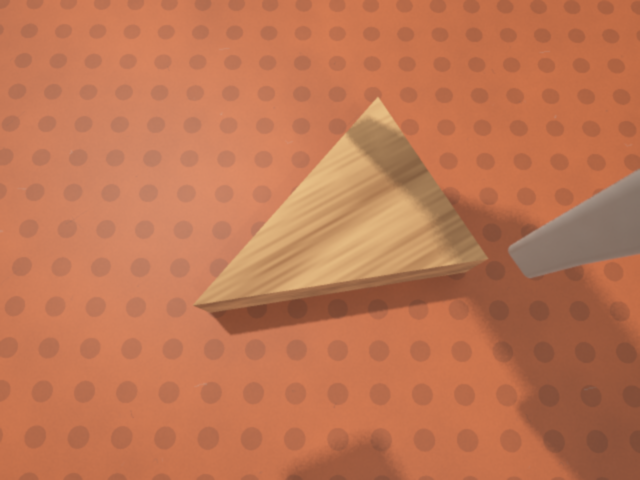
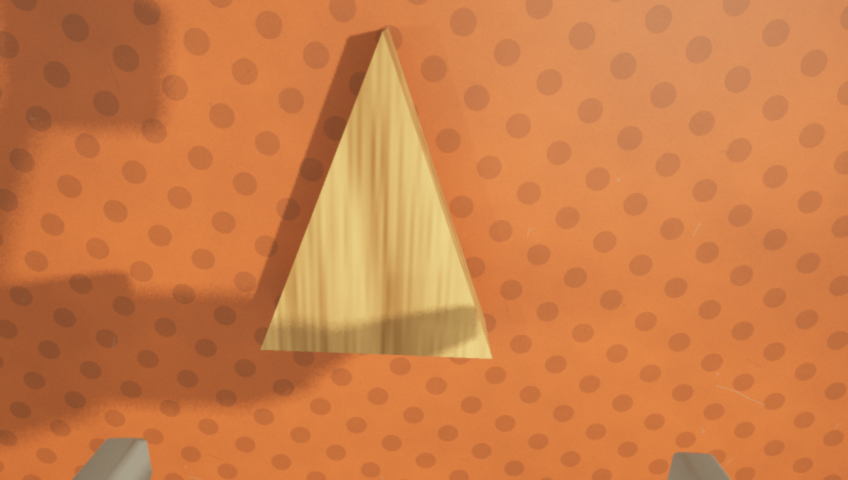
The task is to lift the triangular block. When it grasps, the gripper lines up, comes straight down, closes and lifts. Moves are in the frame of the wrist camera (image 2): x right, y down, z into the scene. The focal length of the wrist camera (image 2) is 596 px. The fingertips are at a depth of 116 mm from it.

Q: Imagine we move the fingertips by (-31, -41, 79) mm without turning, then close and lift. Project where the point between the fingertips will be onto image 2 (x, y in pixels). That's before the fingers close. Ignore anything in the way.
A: (321, 248)

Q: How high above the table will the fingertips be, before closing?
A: 17 mm

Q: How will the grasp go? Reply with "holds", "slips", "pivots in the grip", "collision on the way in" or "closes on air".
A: holds

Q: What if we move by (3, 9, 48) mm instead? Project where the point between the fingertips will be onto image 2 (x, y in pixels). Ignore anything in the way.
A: (426, 431)

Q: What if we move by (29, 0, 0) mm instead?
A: (558, 464)

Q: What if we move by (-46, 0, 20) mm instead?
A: (210, 430)

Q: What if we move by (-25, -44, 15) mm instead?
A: (297, 236)
